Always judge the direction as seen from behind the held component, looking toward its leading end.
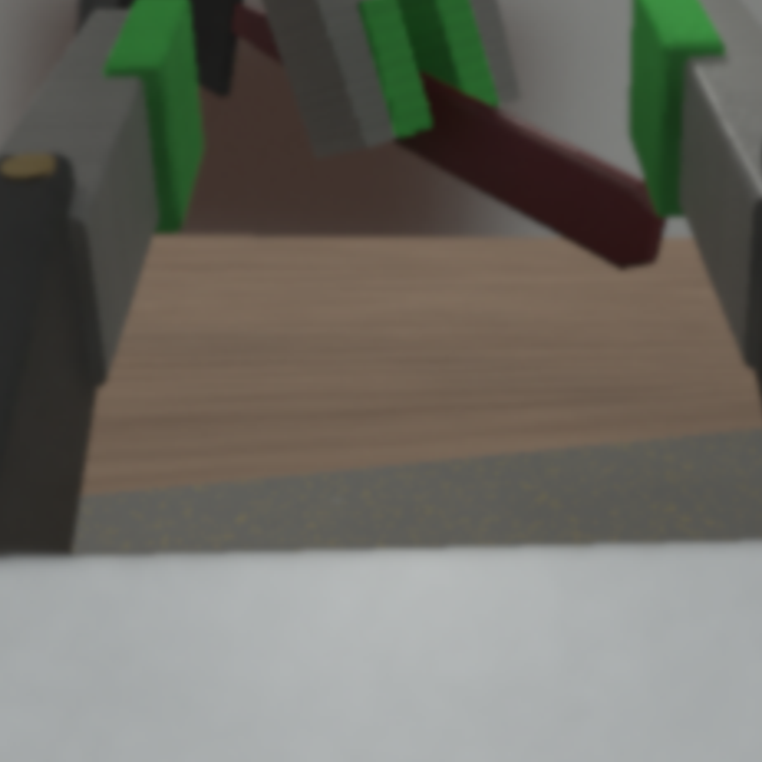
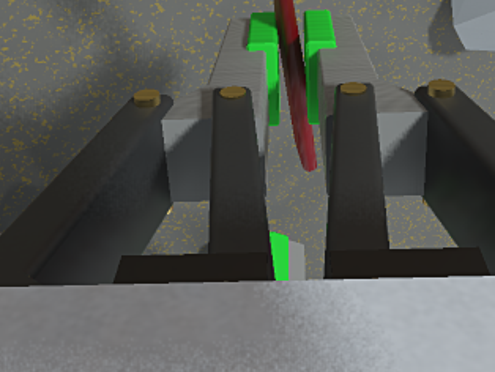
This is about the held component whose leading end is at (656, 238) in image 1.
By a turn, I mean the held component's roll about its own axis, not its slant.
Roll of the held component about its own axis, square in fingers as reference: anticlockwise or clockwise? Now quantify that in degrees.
anticlockwise, 13 degrees
